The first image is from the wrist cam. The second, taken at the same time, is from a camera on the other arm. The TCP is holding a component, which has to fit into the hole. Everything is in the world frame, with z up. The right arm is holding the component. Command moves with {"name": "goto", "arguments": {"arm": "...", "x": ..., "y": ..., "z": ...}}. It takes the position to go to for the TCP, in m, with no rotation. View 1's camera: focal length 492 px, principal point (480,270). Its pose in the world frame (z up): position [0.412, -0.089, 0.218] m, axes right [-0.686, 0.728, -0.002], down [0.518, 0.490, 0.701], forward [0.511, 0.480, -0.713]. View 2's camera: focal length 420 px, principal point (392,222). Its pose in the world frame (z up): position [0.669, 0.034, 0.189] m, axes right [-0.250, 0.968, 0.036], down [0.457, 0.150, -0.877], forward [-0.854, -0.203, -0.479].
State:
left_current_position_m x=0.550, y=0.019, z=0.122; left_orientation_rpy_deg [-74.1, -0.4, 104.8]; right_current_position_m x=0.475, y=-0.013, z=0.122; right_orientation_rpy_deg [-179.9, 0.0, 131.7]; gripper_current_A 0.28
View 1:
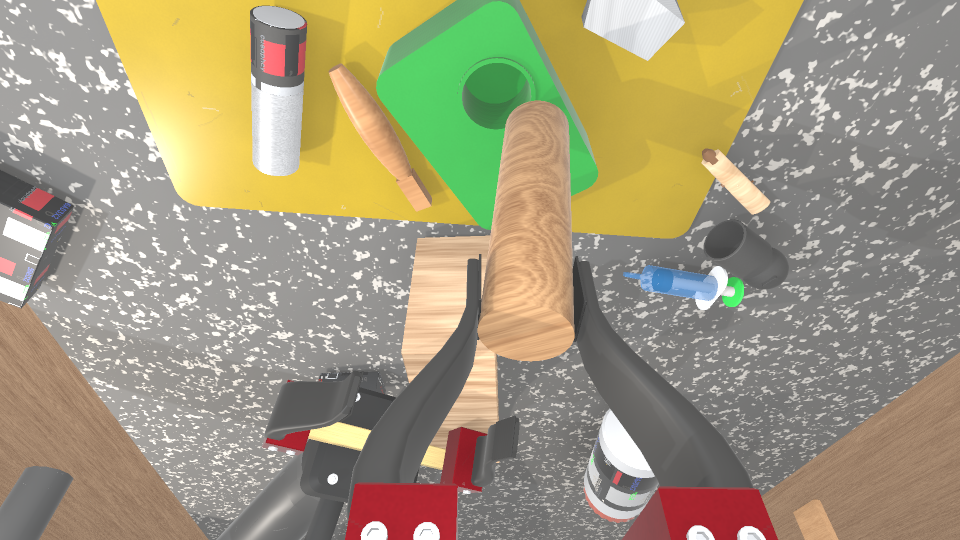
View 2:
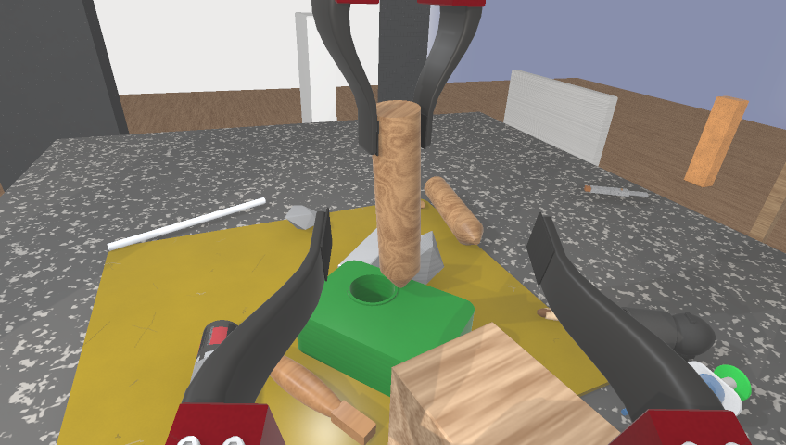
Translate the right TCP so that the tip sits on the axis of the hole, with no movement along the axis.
{"name": "goto", "arguments": {"arm": "right", "x": 0.483, "y": -0.029, "z": 0.122}}
